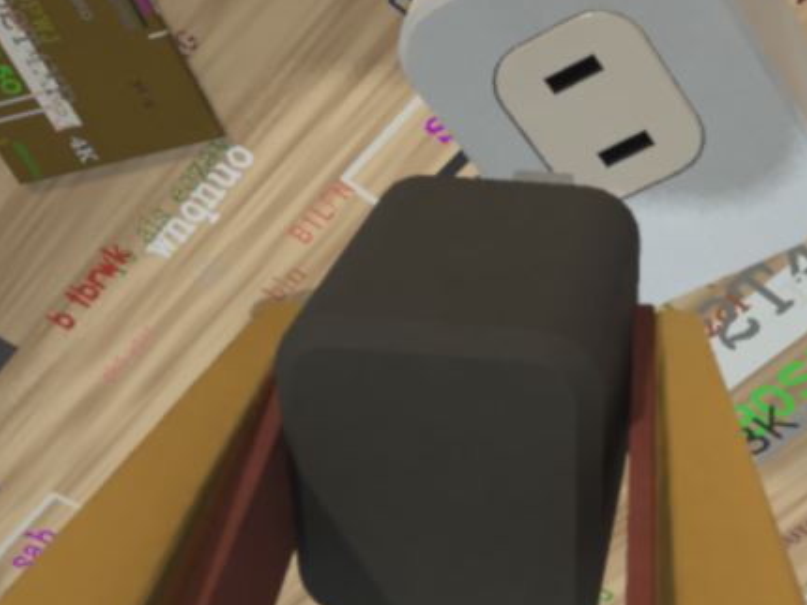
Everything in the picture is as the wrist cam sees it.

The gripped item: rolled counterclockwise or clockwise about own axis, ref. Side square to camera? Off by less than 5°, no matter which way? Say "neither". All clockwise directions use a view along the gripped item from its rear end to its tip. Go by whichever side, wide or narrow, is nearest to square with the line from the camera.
Counterclockwise

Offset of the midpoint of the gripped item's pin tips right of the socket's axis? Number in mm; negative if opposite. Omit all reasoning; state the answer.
-4.6

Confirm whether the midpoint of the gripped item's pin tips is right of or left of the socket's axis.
Left

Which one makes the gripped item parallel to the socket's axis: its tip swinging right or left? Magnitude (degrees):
Left, 5.7°

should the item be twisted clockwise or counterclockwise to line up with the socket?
counterclockwise

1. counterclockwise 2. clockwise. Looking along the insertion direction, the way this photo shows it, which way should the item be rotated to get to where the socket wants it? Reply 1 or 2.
1

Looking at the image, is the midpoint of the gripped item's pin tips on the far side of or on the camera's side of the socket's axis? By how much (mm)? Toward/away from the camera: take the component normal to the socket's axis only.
Camera's side, 0.5 mm

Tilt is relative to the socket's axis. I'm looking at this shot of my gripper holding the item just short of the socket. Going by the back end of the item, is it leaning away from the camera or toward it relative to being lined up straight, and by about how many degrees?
Toward the camera, 10.1°

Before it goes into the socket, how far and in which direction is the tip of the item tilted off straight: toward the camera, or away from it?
10.1° away from the camera

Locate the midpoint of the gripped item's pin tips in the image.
(545, 229)

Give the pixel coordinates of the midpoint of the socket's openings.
(600, 112)

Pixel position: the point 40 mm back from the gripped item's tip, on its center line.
(462, 439)

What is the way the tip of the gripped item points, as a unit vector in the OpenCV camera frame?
[0.10, -0.43, 0.90]

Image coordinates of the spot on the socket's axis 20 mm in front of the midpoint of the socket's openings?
(590, 202)

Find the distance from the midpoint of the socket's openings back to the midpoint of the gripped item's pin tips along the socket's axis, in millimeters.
26.9 mm

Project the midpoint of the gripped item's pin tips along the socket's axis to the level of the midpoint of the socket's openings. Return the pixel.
(565, 104)
